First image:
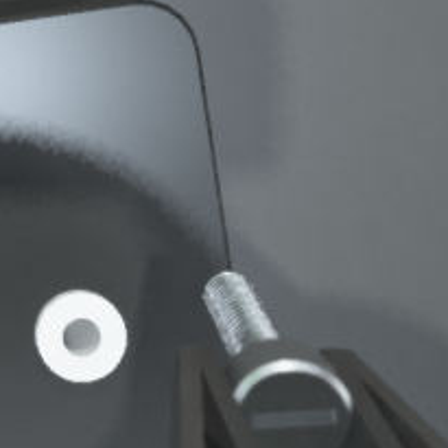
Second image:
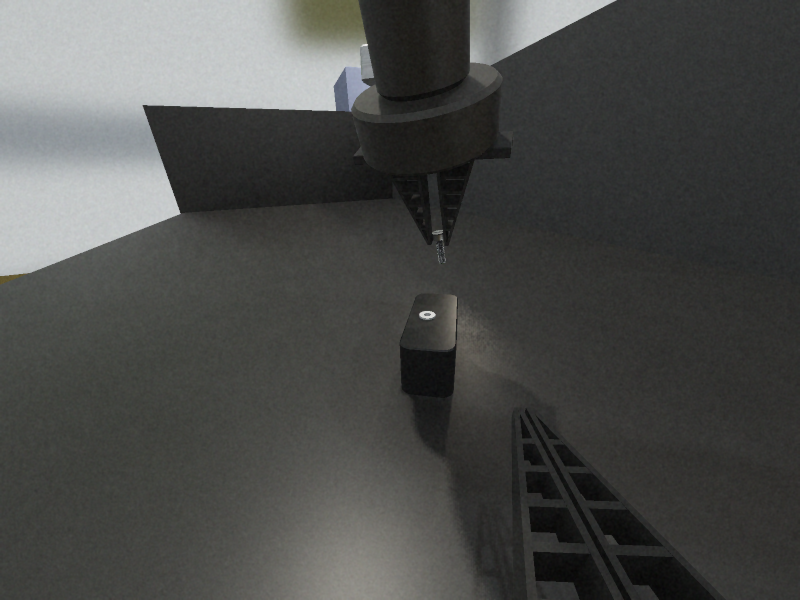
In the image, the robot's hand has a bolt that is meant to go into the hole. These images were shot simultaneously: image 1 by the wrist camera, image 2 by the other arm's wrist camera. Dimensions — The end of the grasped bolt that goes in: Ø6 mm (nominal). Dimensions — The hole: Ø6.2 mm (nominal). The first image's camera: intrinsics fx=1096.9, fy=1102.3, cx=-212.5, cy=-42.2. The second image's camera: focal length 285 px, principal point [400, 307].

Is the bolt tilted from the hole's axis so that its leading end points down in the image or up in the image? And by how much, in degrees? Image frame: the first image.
9 deg up
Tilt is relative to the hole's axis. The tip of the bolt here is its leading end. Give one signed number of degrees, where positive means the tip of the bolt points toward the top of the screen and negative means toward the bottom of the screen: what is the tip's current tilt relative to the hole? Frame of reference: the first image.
9
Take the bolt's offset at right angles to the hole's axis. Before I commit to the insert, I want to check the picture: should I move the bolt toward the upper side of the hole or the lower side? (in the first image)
Move it toward the lower side in the picture.
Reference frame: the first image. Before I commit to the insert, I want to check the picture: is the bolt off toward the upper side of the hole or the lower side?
It's off toward the upper side in the picture.
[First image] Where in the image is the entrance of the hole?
[81, 337]
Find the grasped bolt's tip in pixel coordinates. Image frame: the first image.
[229, 294]
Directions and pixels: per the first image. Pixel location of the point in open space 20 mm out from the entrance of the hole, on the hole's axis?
[115, 386]
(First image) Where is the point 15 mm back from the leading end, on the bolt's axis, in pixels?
[261, 357]
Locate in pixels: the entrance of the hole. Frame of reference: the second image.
[427, 314]
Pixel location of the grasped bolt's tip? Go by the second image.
[442, 262]
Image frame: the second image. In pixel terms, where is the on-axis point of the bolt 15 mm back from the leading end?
[440, 245]
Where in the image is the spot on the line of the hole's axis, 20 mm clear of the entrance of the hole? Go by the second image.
[427, 293]
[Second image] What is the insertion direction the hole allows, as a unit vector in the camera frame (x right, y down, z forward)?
[0.03, 0.90, 0.43]
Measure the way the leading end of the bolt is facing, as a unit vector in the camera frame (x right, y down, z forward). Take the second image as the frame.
[0.21, 0.83, 0.51]
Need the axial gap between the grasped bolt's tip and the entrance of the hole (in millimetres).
41.9
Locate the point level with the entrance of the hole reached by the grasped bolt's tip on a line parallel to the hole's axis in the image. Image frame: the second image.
[441, 306]
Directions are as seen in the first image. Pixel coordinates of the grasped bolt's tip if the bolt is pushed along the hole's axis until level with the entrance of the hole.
[131, 214]
